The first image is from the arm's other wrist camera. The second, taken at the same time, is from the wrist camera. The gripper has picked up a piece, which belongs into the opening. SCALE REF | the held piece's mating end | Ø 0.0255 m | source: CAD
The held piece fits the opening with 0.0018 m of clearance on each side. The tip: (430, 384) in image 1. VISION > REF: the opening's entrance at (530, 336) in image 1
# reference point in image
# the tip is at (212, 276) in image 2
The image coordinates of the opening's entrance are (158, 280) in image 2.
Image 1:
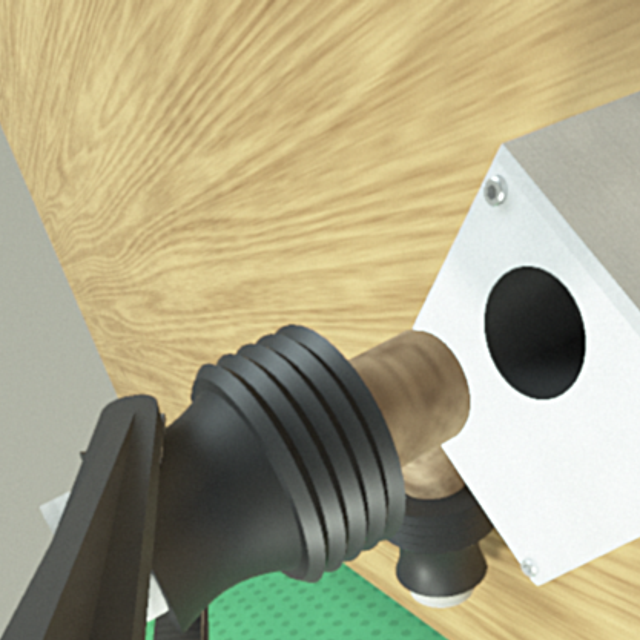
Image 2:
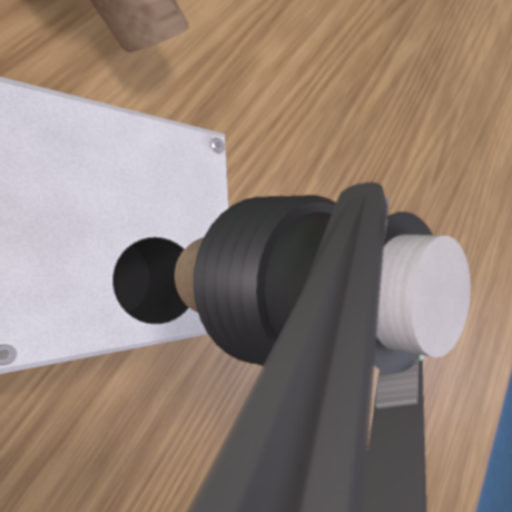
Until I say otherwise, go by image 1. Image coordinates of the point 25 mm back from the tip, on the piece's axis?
(336, 435)
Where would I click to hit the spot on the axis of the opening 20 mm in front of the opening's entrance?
(456, 370)
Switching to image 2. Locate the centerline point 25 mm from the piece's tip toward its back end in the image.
(267, 281)
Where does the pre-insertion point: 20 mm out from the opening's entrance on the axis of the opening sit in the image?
(199, 283)
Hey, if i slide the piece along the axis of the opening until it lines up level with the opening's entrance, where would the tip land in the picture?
(160, 273)
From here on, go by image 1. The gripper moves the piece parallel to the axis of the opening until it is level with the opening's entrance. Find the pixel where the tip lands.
(523, 342)
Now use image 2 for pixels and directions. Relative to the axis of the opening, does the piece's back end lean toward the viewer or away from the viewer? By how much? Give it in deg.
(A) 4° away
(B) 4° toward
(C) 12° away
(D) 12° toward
B
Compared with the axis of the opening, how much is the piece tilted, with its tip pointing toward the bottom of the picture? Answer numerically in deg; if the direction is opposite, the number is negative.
-1
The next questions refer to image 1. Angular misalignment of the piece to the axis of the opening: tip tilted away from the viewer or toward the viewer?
away
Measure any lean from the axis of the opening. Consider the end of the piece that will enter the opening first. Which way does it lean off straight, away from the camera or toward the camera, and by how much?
Away from the camera, 2°
